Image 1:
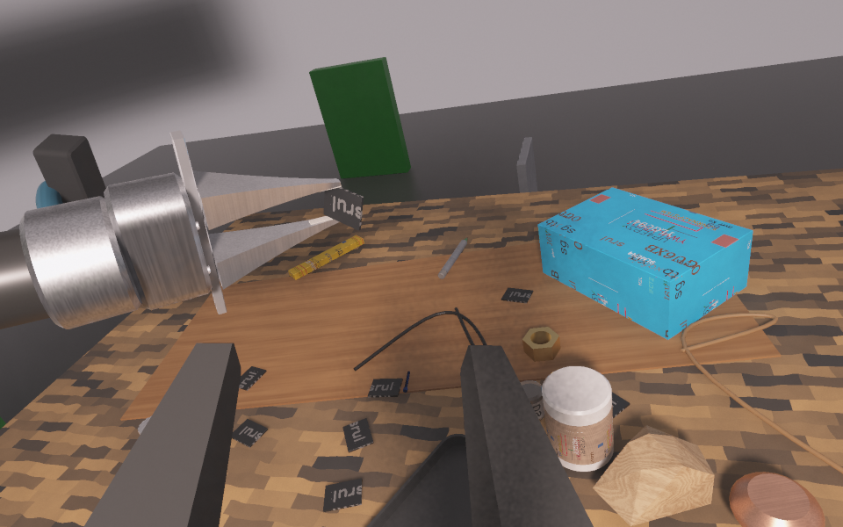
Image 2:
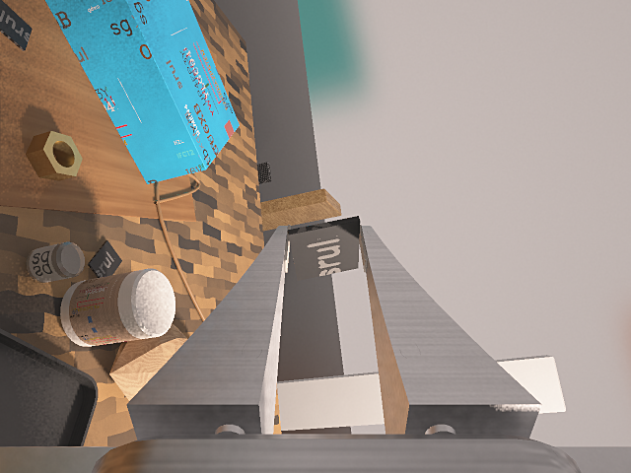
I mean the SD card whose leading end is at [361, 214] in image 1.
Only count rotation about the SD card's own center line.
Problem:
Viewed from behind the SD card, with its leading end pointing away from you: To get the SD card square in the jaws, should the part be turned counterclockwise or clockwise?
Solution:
clockwise
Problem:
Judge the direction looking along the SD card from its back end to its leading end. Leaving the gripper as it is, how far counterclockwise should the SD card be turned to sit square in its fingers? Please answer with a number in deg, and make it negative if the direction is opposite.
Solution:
-11
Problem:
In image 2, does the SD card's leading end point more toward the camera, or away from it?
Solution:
away
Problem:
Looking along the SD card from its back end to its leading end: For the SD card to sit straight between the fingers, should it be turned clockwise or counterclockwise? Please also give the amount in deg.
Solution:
clockwise, 11°
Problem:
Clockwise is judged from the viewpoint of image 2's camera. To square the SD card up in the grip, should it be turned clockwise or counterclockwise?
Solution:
clockwise
